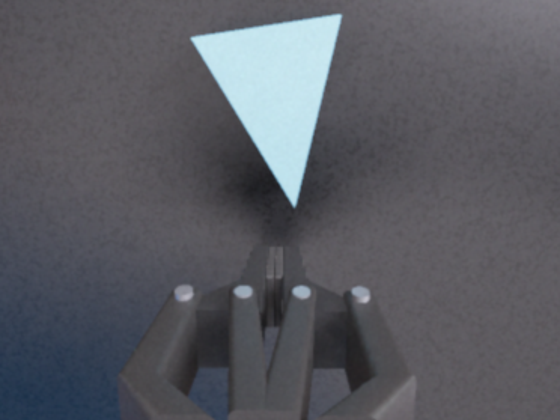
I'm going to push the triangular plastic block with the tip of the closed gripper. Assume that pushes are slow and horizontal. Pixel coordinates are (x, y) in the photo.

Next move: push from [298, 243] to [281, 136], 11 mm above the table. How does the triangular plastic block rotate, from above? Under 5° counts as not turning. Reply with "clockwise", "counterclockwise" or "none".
none
